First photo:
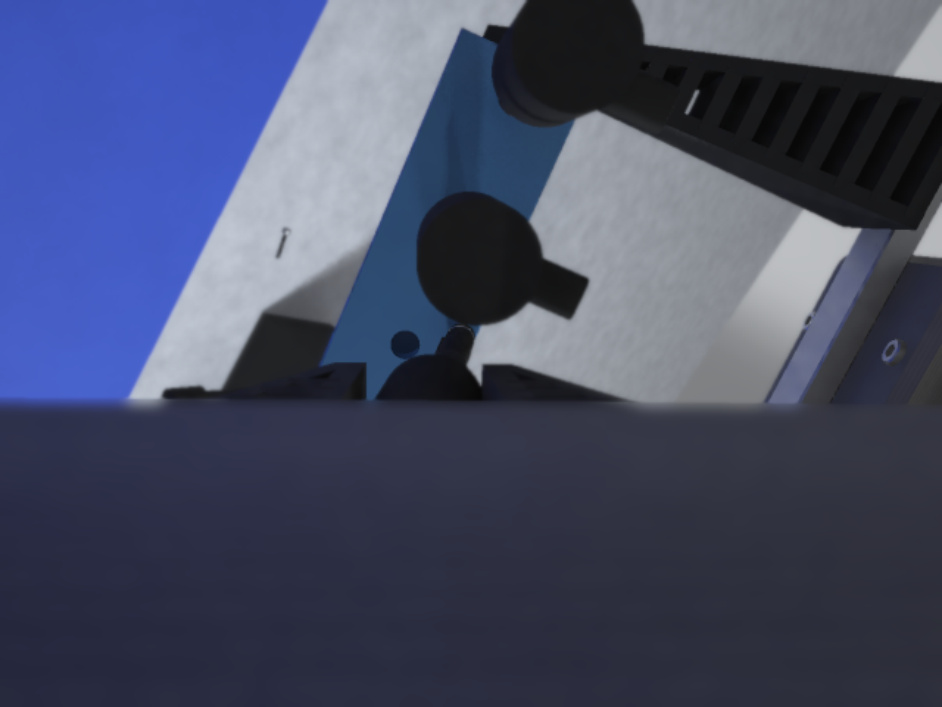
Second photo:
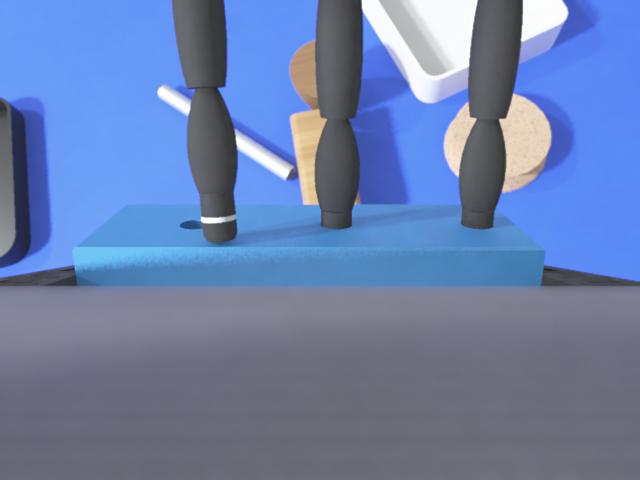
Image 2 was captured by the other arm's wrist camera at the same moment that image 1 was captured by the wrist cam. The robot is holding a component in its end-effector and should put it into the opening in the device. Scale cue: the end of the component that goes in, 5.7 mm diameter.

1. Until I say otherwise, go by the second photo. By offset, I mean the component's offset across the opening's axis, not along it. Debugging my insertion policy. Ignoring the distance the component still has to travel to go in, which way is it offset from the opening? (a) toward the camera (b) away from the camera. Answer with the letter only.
a
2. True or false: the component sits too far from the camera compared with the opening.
False
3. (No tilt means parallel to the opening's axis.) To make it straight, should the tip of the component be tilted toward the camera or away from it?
The tip should be tilted 7° away from the camera.
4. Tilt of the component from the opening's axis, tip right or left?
Right
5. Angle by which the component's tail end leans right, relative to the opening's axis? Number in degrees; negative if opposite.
-2
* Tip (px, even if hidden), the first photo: (461, 336)
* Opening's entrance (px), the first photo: (405, 344)
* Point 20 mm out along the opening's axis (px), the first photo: (402, 369)
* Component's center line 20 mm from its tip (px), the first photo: (451, 360)
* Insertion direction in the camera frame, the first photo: [-0.04, -0.21, 0.98]
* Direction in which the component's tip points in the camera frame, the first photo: [0.10, -0.22, 0.97]
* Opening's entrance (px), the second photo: (195, 224)
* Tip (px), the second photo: (221, 239)
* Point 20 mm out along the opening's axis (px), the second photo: (188, 114)
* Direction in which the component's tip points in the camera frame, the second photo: [0.06, 0.98, 0.20]
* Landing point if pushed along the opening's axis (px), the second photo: (221, 241)
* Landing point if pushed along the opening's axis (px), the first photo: (461, 335)
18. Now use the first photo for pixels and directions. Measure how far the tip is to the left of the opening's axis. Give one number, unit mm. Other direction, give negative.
-11.3
